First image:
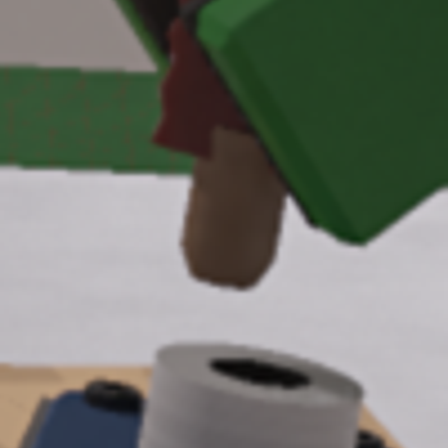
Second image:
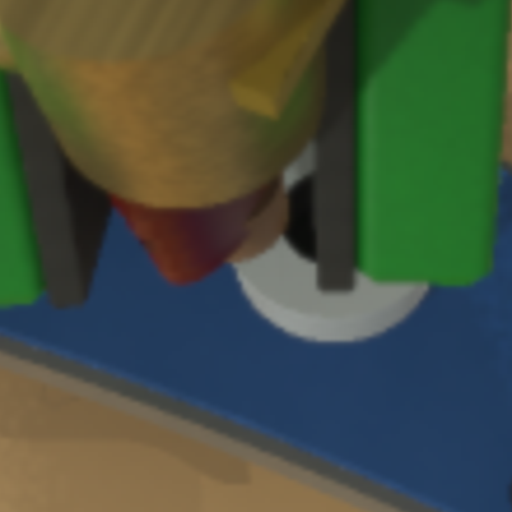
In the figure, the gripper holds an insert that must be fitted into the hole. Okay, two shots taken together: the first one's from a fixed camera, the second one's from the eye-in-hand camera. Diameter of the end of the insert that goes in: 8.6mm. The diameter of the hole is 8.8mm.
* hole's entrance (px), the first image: (260, 373)
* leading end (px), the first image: (222, 280)
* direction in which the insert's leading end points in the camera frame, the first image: [-0.18, 0.93, 0.33]
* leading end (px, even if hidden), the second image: (235, 220)
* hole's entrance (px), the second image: (334, 216)
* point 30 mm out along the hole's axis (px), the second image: (330, 101)
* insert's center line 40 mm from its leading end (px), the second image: (171, 38)
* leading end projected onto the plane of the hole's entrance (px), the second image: (241, 237)
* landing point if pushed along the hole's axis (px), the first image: (210, 346)
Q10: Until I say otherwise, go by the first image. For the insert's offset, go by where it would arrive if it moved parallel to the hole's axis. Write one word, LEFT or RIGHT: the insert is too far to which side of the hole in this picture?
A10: LEFT
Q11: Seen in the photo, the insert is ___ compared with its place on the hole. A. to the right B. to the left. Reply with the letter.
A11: B
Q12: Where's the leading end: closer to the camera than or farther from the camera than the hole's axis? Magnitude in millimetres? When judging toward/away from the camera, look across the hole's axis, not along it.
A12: farther, 6.4 mm
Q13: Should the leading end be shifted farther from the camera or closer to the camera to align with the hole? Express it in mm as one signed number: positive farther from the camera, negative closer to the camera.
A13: -6.4
